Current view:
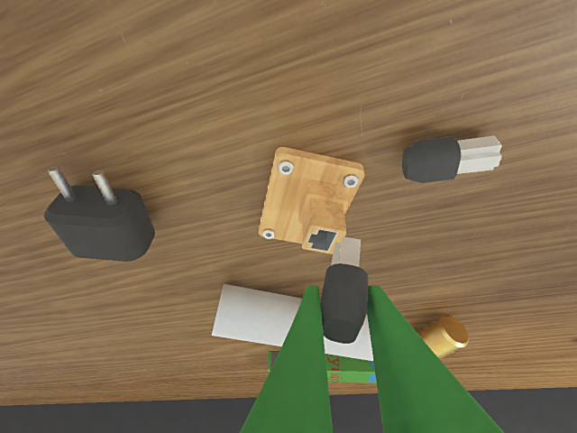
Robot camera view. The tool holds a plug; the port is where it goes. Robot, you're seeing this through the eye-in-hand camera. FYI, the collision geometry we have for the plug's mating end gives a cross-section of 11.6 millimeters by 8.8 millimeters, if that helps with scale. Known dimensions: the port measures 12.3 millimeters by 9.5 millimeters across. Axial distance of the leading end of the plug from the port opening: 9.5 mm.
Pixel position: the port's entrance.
x=323, y=240
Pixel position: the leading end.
x=349, y=249
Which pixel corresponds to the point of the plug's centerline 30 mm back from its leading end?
x=341, y=320
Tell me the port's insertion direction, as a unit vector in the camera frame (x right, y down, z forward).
[0.05, -0.72, 0.70]
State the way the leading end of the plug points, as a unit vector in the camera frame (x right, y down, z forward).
[0.23, -0.61, 0.76]
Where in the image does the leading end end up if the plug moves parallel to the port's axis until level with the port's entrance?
x=346, y=229
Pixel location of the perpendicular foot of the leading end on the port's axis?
x=324, y=259
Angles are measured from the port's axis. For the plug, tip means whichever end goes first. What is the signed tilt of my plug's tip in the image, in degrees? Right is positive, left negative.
9°
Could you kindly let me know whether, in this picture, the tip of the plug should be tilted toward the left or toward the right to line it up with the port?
The tip should be tilted toward the left.
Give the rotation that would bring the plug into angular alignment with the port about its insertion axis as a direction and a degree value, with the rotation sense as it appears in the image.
clockwise 12 deg
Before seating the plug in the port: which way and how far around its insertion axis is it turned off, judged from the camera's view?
counterclockwise 12°
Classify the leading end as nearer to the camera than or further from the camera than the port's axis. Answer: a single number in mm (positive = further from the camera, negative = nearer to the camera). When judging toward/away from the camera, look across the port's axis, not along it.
-5.7
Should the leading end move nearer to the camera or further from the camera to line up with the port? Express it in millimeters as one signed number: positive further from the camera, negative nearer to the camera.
+5.7
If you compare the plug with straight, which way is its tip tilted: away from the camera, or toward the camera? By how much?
Away from the camera, 8 degrees
